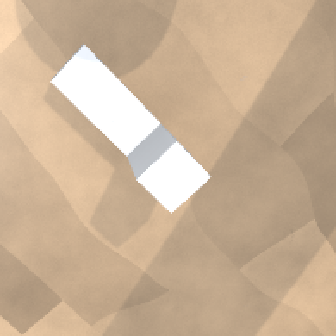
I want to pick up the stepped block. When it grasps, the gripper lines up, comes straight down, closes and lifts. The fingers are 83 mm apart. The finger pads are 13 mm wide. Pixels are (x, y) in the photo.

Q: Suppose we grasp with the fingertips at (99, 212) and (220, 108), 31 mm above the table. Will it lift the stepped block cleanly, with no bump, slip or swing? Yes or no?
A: Yes
